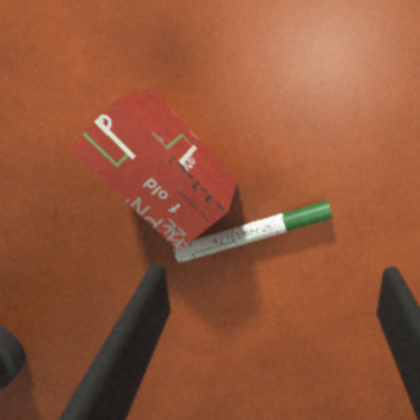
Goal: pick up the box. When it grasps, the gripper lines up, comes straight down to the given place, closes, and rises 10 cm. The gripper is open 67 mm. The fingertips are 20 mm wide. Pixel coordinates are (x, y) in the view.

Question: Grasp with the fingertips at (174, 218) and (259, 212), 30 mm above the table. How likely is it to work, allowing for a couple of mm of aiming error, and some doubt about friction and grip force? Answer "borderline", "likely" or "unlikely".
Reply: unlikely
